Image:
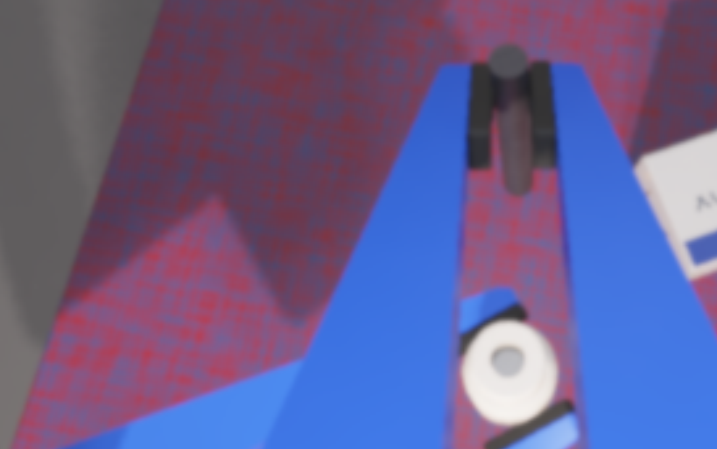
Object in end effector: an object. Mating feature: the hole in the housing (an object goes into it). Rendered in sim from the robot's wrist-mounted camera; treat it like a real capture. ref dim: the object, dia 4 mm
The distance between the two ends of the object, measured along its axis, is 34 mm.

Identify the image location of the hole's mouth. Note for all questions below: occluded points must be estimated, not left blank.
(507, 359)

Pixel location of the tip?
(518, 182)

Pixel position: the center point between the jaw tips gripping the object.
(511, 78)

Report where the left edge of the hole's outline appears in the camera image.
(489, 359)

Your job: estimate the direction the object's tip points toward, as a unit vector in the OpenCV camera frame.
[0.05, 0.44, 0.90]

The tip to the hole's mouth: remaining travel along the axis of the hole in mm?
Can't tell exactly when looking along the axis: roughly 0 to 10 mm. A look from the side would help.

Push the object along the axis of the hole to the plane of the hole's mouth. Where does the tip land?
(519, 202)

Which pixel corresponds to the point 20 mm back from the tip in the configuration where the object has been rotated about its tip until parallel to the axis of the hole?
(514, 123)

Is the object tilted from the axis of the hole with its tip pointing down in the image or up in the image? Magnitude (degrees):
1 deg down

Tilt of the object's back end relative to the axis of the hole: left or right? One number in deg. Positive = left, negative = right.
0

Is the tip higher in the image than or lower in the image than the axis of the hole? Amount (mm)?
22.3 mm higher

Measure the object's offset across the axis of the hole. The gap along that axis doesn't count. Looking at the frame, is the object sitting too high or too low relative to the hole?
Too high
